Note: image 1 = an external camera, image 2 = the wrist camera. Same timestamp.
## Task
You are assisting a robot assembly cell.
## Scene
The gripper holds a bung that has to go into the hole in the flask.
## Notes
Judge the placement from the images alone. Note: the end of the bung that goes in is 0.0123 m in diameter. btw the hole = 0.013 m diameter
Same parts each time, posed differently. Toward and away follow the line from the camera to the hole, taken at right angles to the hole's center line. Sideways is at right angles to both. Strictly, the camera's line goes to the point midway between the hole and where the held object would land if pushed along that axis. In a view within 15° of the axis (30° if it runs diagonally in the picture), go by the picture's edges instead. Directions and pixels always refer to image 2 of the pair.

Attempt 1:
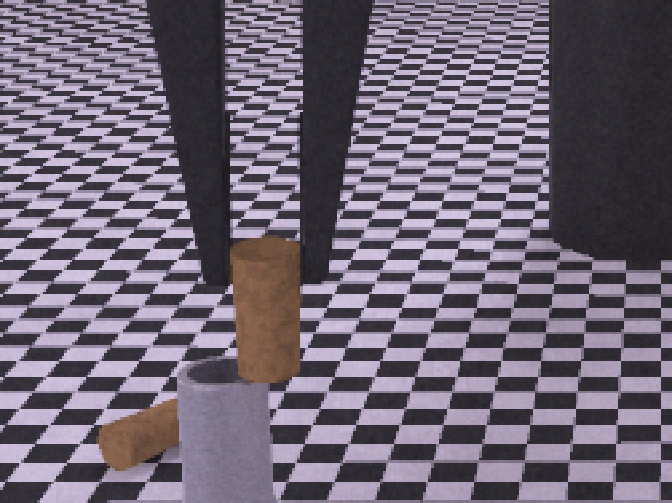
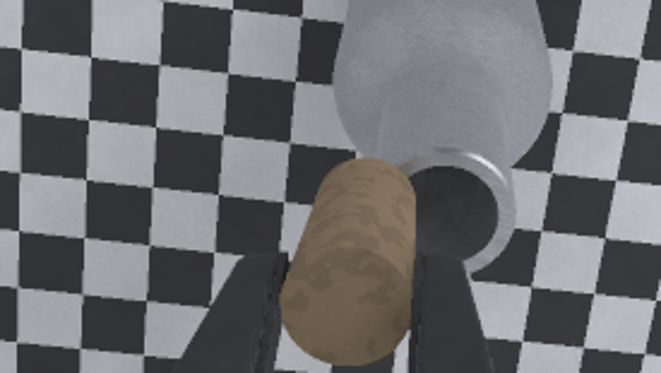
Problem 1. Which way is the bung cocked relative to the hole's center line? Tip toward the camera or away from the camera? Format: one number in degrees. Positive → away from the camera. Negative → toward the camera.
+3
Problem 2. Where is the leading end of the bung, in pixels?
[366, 204]
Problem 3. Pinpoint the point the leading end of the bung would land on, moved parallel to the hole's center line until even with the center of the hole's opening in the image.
[366, 202]

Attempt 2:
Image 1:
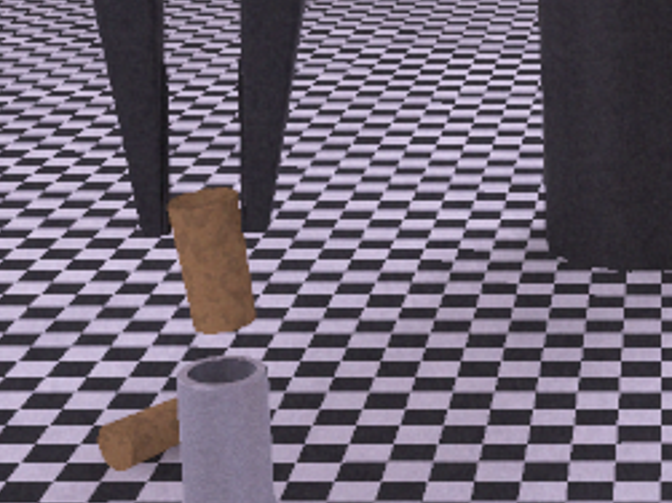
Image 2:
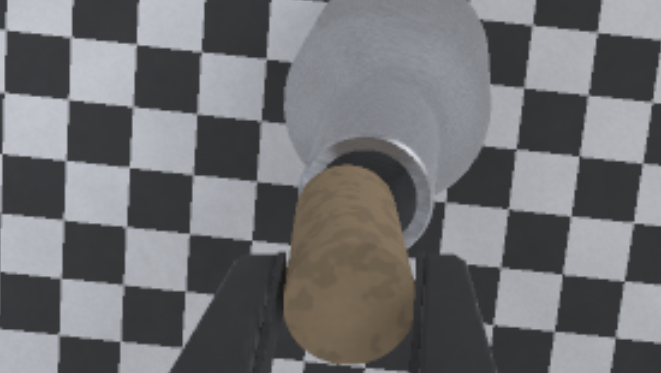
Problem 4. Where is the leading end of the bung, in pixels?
[345, 212]
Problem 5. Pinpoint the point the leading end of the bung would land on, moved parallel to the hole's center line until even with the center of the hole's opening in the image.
[354, 181]

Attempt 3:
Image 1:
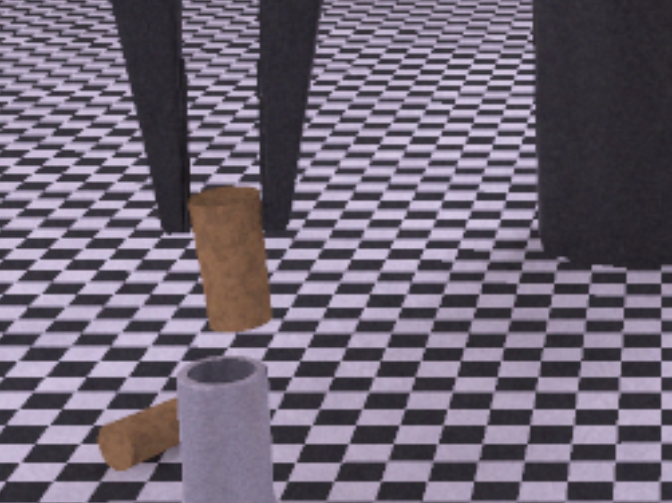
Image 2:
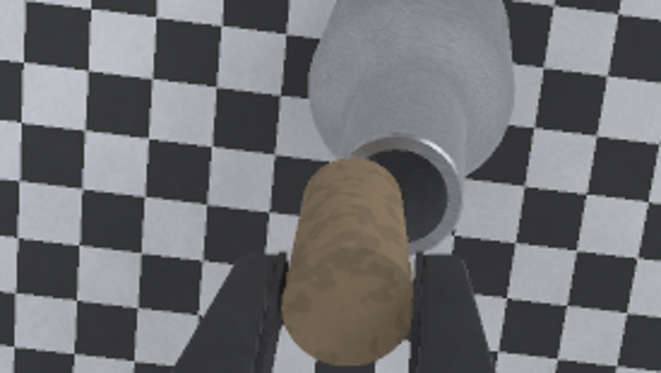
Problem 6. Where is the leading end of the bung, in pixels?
[352, 203]
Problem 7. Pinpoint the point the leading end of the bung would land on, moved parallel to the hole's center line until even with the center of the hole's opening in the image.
[360, 166]

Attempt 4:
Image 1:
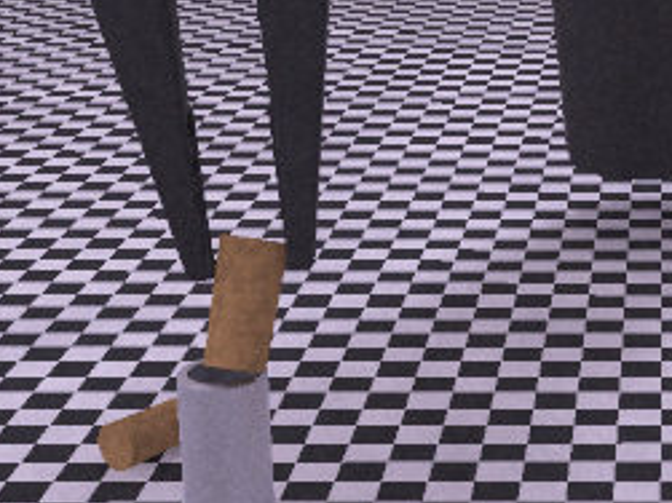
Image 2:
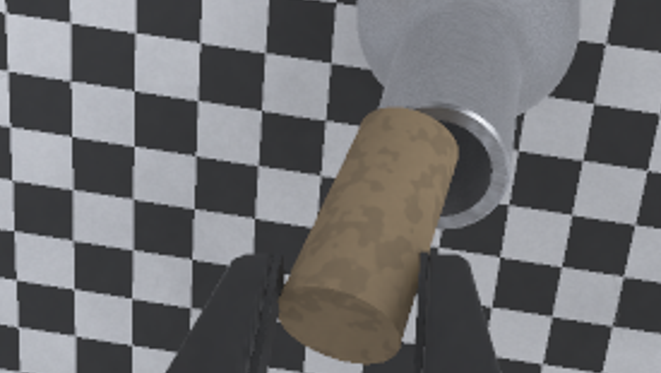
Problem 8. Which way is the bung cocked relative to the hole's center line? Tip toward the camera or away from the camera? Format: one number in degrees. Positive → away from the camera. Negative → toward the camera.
-21
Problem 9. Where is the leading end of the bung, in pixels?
[408, 142]
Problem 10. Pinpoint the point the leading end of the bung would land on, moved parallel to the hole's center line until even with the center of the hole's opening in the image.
[411, 133]

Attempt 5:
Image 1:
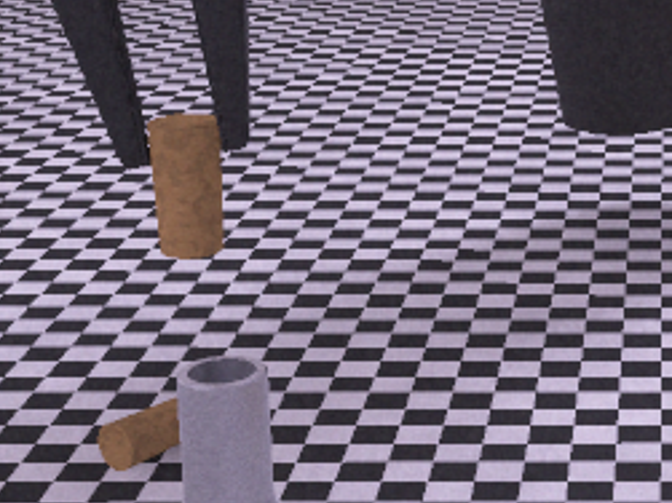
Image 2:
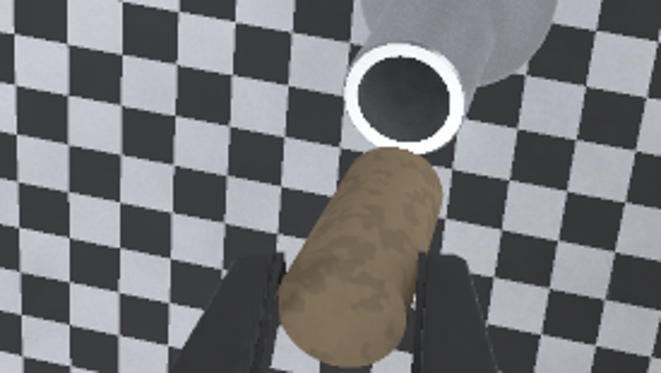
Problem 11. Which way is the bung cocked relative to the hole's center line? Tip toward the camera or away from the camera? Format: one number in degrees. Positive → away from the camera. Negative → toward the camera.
+1
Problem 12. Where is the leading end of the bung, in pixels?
[393, 191]
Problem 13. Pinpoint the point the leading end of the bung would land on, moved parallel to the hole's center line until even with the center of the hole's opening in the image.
[434, 101]
